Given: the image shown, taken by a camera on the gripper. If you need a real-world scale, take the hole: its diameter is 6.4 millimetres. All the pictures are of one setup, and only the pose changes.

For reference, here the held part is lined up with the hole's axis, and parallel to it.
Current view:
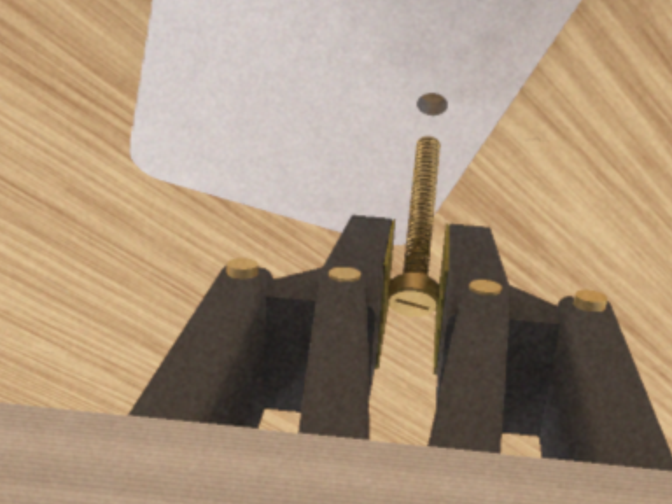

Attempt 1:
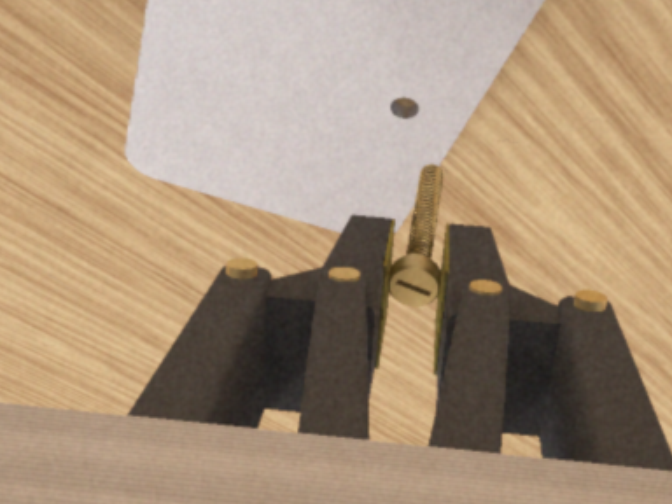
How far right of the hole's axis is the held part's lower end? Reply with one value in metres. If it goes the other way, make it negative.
0.0072
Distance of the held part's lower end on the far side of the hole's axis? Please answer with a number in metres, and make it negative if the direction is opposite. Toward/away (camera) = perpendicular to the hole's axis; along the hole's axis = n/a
-0.0033
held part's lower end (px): (431, 173)
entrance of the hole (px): (404, 108)
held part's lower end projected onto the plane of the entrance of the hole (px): (438, 100)
